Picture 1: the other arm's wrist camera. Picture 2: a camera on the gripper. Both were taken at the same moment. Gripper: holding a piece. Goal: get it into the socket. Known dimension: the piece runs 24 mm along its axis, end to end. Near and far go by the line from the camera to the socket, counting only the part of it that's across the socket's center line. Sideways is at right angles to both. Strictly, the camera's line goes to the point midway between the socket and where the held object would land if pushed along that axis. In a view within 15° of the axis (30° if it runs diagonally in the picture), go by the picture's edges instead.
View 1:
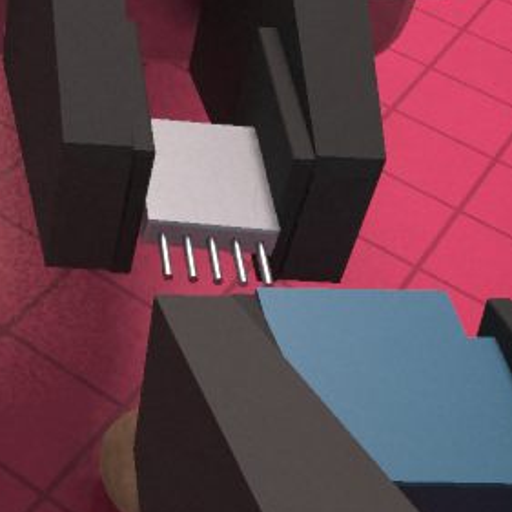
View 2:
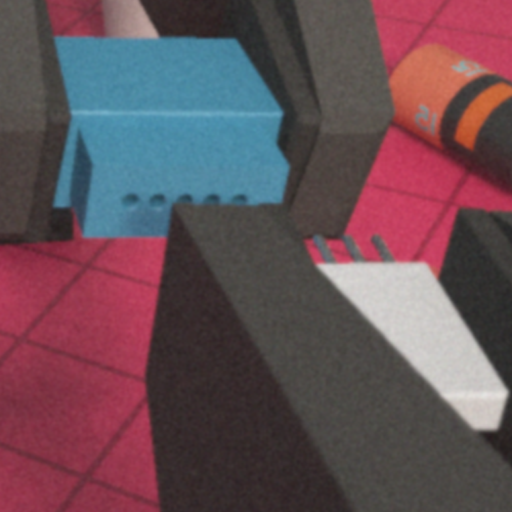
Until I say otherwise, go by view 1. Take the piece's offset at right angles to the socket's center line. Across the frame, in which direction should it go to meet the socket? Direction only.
right
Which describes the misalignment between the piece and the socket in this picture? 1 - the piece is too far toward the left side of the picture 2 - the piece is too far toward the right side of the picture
1
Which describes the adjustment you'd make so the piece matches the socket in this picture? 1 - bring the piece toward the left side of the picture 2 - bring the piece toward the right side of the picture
2
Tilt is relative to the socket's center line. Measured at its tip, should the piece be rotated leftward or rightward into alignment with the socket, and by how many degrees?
Rightward, 3°
